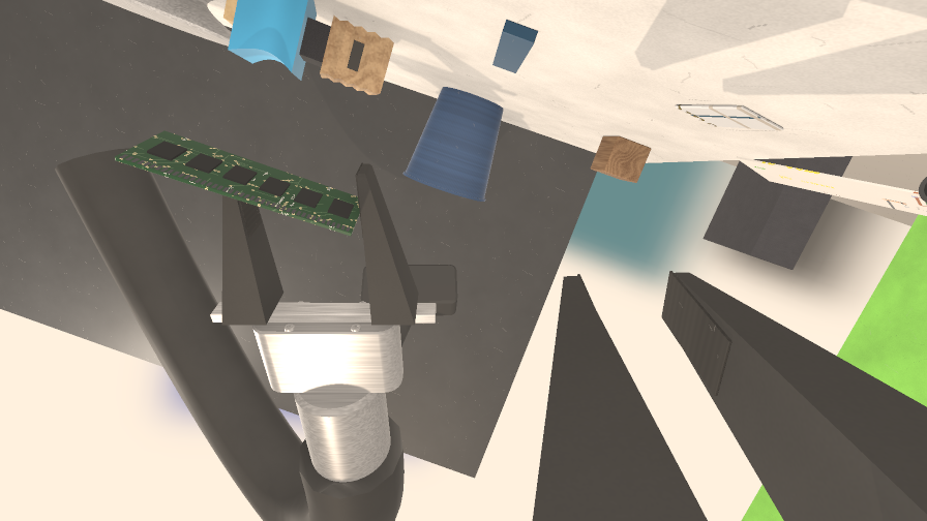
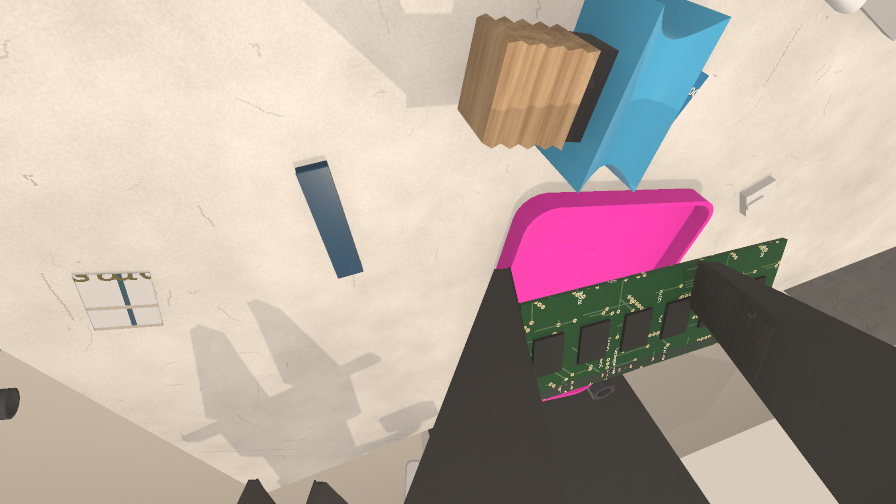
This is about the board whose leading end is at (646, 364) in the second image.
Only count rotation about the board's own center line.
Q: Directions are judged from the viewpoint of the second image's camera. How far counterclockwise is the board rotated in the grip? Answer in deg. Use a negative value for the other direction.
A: +20.7

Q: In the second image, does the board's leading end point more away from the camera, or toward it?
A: away

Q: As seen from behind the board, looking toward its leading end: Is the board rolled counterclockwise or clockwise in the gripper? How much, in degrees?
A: counterclockwise, 20.7 deg

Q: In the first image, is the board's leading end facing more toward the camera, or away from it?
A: toward

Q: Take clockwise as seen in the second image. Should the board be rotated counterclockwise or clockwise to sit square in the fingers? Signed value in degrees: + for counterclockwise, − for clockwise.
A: -20.7
